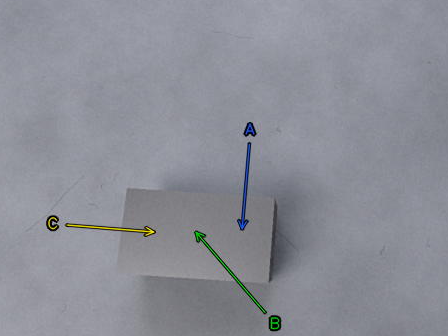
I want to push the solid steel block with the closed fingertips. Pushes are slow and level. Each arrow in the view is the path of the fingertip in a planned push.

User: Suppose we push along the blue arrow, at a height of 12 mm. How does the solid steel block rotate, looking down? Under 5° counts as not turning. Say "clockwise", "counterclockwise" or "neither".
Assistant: clockwise
